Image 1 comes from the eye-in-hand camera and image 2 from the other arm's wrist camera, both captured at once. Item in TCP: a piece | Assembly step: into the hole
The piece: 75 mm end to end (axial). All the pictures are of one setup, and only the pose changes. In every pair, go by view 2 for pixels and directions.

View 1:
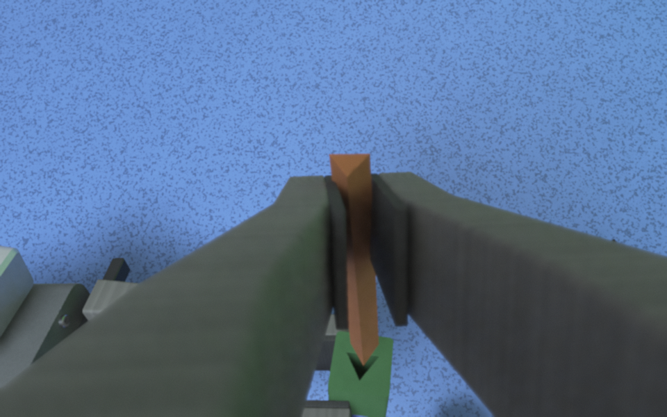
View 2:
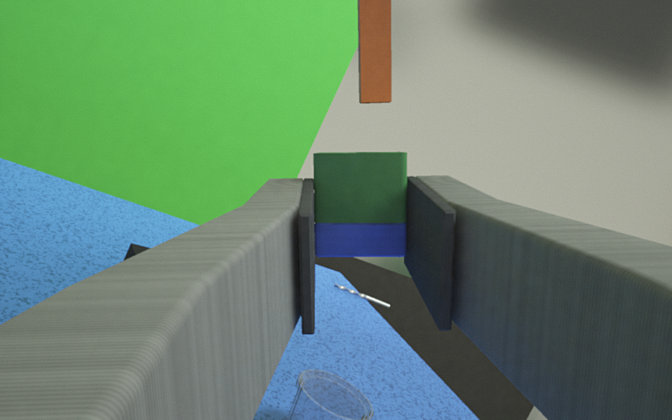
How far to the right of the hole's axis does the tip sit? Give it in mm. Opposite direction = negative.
2.6

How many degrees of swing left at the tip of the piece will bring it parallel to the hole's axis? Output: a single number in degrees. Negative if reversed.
1

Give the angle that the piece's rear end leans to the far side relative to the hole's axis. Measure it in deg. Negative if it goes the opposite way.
-5

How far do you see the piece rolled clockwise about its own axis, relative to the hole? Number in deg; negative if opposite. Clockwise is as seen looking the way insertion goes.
-3

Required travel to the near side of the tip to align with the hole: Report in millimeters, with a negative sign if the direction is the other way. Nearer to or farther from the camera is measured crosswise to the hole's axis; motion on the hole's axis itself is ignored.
0.7

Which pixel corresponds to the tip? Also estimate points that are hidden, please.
(370, 103)

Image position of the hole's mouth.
(360, 152)

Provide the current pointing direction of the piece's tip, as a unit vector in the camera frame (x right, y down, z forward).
[0.03, 0.98, 0.21]

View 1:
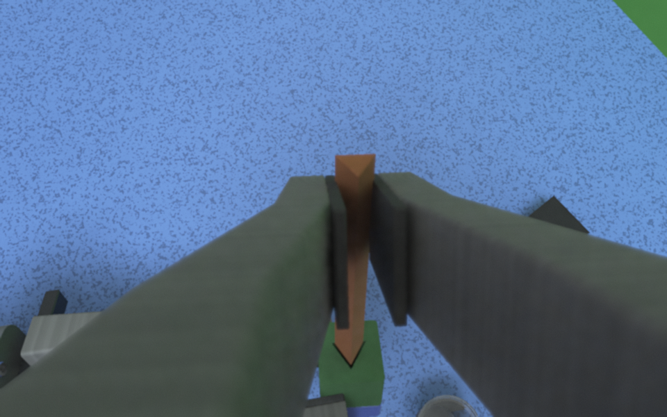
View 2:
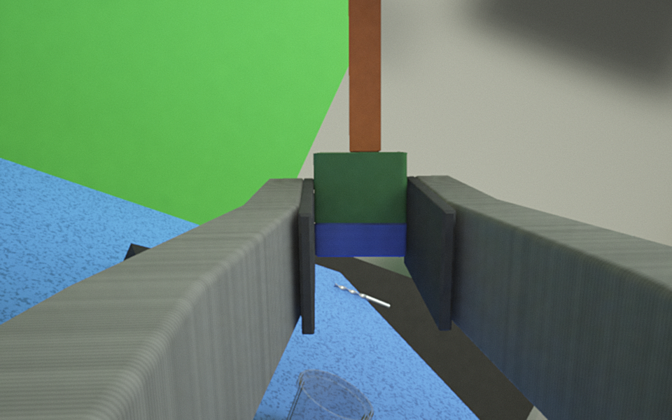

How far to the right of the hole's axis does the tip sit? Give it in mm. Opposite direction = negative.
0.0

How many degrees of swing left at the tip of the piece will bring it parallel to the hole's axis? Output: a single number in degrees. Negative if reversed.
0

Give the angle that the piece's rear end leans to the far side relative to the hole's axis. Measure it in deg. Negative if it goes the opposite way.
0

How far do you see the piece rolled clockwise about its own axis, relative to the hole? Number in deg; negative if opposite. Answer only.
0

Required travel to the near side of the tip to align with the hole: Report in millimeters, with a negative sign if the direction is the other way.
0.0

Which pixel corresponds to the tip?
(360, 151)

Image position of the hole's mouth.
(360, 152)

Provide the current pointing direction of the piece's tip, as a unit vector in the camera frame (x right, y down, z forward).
[0.01, 0.99, 0.12]

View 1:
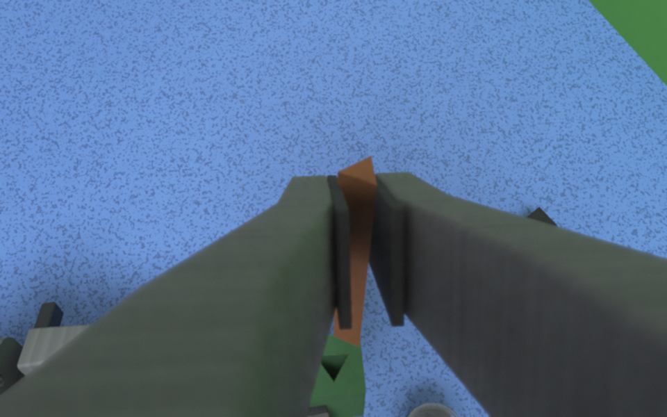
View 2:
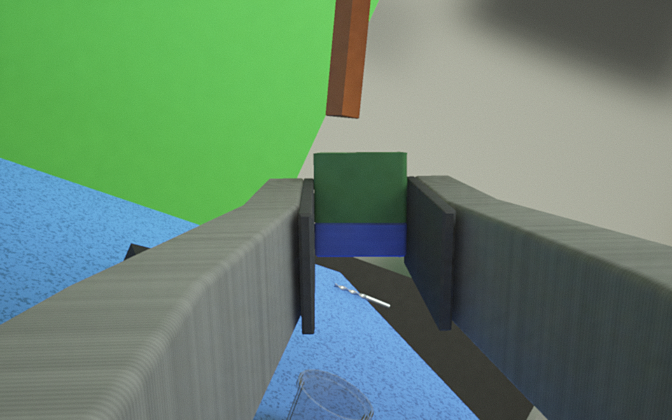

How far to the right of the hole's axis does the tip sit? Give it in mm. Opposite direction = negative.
-4.4

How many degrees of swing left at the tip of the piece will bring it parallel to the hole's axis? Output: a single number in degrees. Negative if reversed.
-6

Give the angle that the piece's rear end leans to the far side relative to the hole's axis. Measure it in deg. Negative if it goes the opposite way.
0

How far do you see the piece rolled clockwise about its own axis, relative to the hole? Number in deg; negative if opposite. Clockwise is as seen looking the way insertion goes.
-31

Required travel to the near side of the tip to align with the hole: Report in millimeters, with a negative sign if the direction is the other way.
5.8

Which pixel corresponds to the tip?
(342, 117)

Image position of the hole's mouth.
(360, 152)

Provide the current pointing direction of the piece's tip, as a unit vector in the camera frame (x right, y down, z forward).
[-0.09, 0.99, 0.12]
